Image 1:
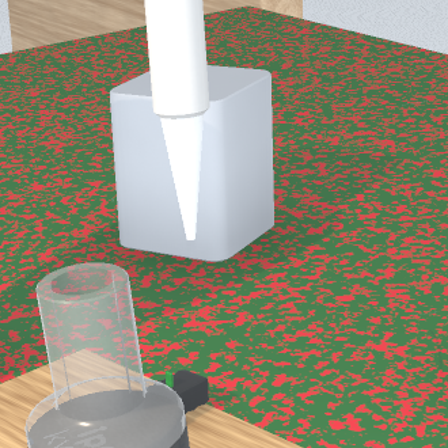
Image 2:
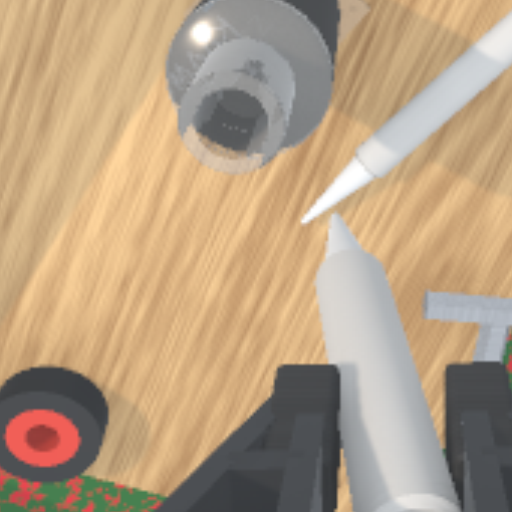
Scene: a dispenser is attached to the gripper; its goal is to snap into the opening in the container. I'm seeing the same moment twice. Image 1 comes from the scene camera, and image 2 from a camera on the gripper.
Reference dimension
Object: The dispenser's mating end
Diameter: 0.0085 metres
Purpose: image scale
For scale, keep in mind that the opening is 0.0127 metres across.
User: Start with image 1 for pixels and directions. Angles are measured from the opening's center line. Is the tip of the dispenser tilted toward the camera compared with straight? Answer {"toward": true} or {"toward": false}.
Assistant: {"toward": true}
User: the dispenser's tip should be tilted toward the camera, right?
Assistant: no
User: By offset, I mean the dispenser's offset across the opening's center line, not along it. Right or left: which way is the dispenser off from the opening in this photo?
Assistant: It's off to the right.
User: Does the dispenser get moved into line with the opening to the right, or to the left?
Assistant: left
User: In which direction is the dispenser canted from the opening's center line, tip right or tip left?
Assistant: left
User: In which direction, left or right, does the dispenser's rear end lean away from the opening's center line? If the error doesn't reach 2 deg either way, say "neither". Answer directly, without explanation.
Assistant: right
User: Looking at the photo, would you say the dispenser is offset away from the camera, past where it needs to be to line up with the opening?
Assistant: Yes
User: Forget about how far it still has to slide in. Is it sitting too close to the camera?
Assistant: No
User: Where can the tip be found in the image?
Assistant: x=191, y=238
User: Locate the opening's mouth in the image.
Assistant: x=81, y=281
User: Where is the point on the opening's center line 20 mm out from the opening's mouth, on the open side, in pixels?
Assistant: x=66, y=186
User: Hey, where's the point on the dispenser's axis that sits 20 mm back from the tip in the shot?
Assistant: x=183, y=141
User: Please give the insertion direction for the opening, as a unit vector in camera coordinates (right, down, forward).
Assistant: [0.15, 0.89, 0.42]
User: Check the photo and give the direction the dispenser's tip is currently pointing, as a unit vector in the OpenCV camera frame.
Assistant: [0.10, 0.94, 0.33]
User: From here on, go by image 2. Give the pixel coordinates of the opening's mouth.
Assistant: x=231, y=124
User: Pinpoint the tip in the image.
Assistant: x=335, y=217
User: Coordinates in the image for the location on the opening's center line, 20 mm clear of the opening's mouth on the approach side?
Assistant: x=216, y=162
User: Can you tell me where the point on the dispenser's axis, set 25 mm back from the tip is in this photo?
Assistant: x=349, y=277
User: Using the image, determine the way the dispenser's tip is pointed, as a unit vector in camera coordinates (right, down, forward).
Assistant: [-0.19, -0.41, 0.89]
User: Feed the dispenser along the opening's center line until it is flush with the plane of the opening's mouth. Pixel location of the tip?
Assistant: x=335, y=212
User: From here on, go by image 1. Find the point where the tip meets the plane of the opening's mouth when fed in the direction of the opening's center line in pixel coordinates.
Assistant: x=192, y=249
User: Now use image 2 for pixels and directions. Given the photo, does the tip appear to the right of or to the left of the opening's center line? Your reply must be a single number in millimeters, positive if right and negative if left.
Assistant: 20.9
